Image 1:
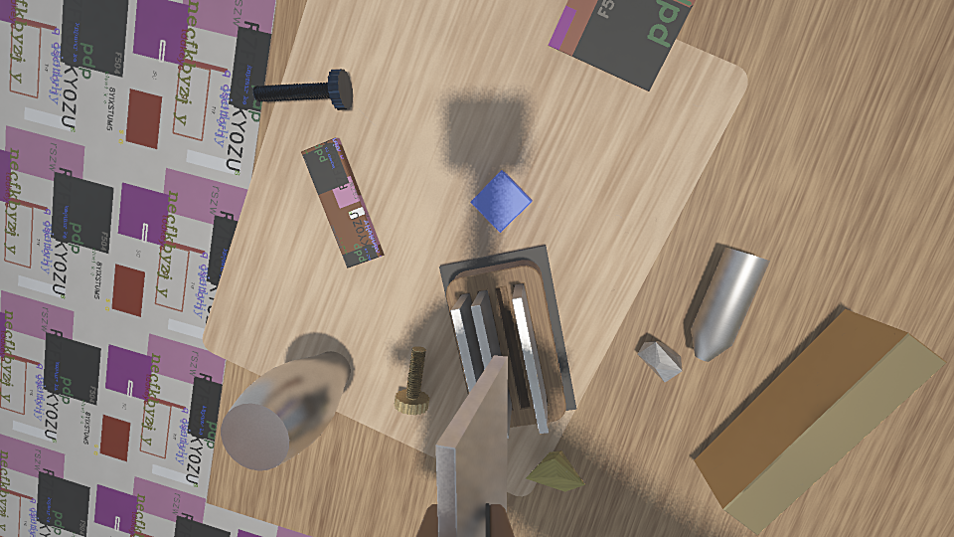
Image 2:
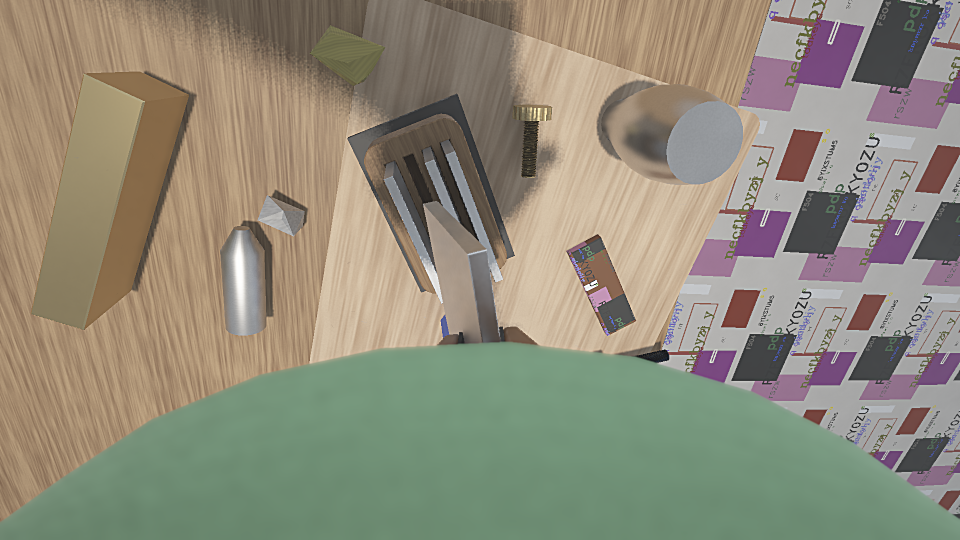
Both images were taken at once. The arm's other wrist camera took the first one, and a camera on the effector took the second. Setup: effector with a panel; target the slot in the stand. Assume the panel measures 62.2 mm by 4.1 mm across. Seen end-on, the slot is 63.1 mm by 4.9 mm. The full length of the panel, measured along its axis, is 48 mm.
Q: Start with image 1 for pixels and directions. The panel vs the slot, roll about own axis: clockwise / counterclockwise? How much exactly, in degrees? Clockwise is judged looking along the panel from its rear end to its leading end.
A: 12° clockwise

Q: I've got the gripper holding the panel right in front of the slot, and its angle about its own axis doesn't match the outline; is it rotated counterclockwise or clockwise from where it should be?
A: It's rotated 12° clockwise from where it should be.

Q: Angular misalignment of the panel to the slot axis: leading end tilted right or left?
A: Right

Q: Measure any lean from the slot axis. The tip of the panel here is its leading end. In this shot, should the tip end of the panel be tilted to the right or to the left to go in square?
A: It should be tilted to the left.

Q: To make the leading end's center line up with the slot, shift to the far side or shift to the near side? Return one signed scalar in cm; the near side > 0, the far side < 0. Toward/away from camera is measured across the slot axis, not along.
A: 0.15

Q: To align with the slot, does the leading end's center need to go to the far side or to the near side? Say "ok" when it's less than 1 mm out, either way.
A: Near side

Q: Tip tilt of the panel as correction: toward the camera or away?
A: As correction, the tip should be tilted 3° away from the camera.
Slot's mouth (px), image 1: [513, 349]
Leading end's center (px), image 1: [500, 451]
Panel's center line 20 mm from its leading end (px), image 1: [483, 494]
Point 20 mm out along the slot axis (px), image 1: [511, 363]
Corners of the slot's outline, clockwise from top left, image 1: [495, 288], [505, 286], [530, 407], [520, 408]
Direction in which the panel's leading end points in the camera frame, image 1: [0.27, -0.21, 0.94]
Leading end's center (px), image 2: [448, 298]
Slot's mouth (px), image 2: [434, 217]
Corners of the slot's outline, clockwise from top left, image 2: [403, 157], [413, 153], [461, 269], [452, 272]
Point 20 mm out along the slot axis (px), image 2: [436, 230]
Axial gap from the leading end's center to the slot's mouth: 8.98 cm
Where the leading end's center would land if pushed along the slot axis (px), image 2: [433, 214]
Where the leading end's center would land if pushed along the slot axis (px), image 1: [513, 352]
